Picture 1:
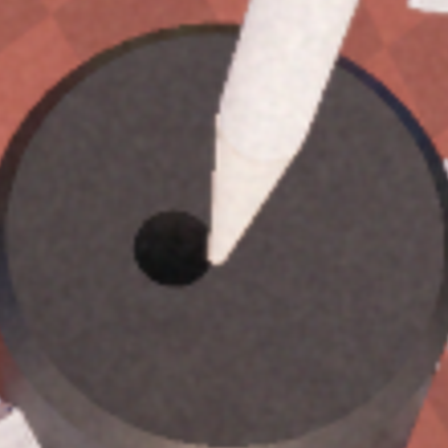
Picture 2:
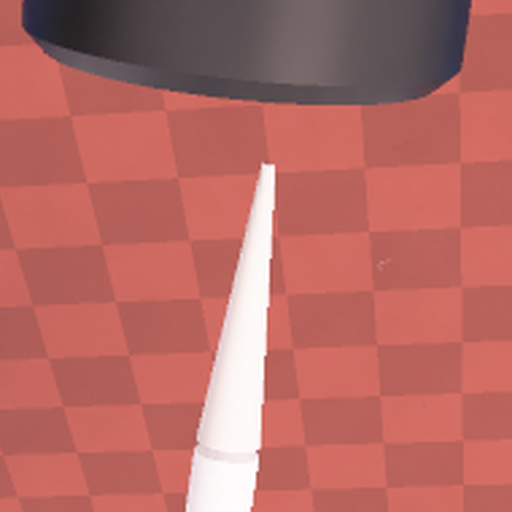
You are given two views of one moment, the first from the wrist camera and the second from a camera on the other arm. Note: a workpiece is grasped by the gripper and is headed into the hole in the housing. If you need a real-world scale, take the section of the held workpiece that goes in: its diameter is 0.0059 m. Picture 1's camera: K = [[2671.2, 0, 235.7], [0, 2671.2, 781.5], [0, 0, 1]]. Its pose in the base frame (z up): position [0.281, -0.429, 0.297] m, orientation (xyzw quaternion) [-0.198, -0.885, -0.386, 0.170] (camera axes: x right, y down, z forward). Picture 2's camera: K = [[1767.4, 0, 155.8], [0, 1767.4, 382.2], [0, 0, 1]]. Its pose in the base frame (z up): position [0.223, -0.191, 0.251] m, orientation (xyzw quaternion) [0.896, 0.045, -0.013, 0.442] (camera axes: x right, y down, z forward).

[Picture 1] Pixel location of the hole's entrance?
(173, 248)

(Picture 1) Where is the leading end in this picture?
(216, 256)

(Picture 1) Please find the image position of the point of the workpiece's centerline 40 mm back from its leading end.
(292, 33)

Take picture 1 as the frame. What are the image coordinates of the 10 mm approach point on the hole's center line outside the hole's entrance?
(178, 197)

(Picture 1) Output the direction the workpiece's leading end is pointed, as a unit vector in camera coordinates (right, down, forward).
[-0.12, 0.15, 0.98]

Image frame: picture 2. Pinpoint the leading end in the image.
(268, 164)

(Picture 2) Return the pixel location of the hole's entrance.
(284, 65)

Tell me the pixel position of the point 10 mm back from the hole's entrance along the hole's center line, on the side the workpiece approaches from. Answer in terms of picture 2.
(271, 175)

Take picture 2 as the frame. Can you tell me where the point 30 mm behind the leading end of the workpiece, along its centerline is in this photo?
(222, 483)

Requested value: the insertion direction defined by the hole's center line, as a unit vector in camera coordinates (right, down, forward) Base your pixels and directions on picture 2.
[0.09, -0.94, -0.34]

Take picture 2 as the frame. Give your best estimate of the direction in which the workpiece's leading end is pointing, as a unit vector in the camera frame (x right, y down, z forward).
[0.13, -0.95, -0.27]

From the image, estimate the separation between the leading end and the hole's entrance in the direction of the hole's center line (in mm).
8.0 mm

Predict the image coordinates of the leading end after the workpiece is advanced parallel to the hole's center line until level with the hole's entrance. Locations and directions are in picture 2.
(279, 74)

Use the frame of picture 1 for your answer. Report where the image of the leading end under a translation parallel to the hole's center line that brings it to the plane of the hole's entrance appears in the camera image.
(211, 295)

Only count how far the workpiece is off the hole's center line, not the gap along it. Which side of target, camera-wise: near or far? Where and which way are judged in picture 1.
Near.

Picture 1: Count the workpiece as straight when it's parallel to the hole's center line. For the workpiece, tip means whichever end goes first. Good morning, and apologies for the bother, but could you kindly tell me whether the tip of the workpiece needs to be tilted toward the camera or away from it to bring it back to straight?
Toward

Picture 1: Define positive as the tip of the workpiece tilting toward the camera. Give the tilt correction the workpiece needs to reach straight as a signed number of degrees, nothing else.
2

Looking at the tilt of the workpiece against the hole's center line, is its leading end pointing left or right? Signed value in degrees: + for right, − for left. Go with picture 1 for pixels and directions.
-4

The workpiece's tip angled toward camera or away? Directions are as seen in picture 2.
away
